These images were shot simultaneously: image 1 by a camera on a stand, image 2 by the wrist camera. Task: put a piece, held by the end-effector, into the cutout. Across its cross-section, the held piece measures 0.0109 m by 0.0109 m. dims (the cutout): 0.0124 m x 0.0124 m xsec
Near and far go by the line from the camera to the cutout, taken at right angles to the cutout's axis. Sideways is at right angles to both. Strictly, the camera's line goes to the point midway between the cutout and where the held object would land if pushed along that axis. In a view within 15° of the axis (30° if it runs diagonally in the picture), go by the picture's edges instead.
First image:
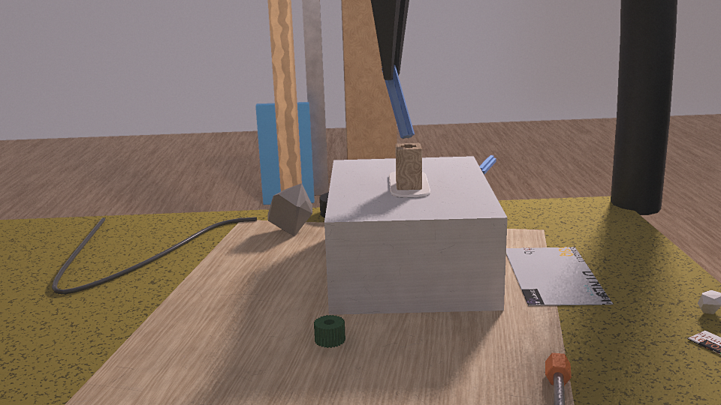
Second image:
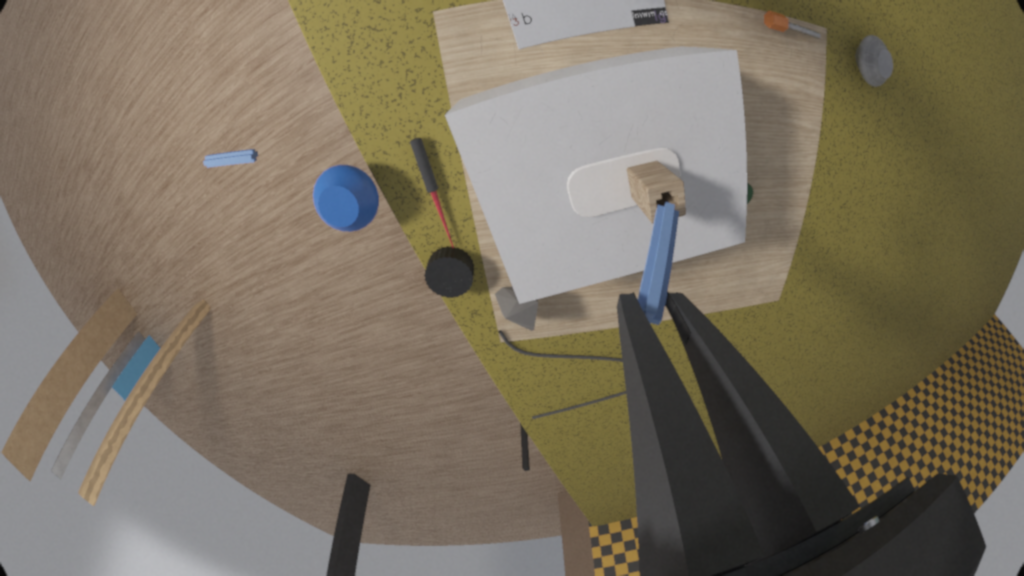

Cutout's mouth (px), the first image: (408, 146)
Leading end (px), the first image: (407, 136)
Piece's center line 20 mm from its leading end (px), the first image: (401, 113)
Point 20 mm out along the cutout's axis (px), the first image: (408, 121)
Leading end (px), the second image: (667, 210)
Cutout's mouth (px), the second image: (667, 202)
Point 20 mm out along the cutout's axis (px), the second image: (684, 220)
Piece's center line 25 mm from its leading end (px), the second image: (661, 248)
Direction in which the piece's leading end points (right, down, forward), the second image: [0.38, -0.80, 0.47]
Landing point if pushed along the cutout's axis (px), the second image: (662, 204)
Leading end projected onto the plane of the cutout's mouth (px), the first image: (407, 145)

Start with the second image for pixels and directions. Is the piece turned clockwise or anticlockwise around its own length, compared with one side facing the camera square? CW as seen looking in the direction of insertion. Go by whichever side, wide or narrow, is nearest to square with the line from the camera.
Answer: Clockwise

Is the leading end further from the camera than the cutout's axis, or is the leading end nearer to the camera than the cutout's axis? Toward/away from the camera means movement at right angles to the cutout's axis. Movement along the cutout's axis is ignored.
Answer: Nearer

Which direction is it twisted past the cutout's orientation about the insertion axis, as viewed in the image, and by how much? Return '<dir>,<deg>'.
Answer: clockwise,17

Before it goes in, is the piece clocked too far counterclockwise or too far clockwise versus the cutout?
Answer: clockwise

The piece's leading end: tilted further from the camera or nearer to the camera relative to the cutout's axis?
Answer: Further

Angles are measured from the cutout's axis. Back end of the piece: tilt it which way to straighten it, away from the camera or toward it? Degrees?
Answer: Away from the camera, 6°
